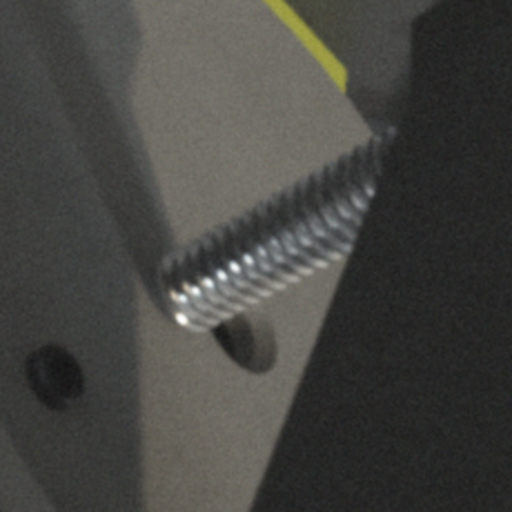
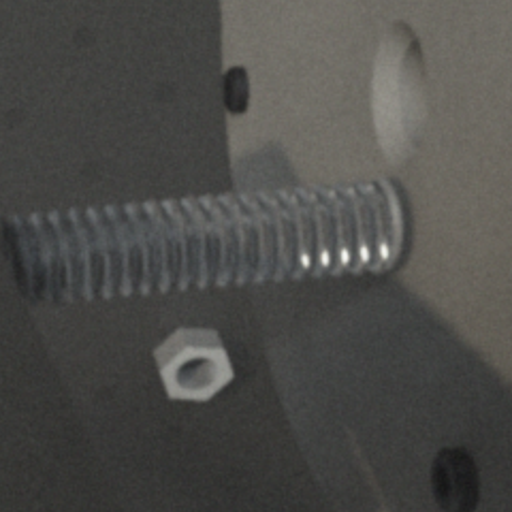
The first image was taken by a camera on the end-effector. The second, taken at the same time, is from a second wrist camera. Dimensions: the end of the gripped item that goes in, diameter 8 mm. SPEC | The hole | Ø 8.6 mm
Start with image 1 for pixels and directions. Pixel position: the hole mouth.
(238, 318)

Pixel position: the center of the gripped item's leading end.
(183, 294)

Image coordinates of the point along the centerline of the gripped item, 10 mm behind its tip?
(268, 246)

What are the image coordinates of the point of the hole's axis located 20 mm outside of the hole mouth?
(407, 224)

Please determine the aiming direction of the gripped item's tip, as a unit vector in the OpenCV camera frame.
[-0.80, 0.44, 0.41]

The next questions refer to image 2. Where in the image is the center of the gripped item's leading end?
(385, 224)

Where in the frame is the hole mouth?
(398, 95)

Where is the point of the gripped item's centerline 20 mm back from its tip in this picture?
(135, 249)

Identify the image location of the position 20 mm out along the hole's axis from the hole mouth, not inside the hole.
(144, 118)

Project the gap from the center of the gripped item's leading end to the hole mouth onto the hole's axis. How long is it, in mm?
1.4 mm

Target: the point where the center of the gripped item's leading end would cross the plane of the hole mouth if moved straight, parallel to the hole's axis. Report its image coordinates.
(402, 222)

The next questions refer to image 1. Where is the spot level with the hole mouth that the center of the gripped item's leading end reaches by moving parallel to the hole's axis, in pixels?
(172, 300)

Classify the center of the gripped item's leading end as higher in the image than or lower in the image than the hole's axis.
higher

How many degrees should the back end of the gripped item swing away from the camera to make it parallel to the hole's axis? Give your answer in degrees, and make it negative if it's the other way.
1.4

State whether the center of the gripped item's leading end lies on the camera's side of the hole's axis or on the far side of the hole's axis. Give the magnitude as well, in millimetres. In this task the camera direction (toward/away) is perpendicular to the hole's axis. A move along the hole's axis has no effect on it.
9.2 mm to the camera's side

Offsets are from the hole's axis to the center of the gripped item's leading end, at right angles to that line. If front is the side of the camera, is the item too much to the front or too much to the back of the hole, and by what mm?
Too much to the front, 9.2 mm.

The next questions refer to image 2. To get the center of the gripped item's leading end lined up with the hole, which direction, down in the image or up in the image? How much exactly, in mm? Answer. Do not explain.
10.3 mm up

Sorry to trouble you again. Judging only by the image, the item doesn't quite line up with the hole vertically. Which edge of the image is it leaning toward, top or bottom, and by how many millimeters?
Bottom, 10.3 mm
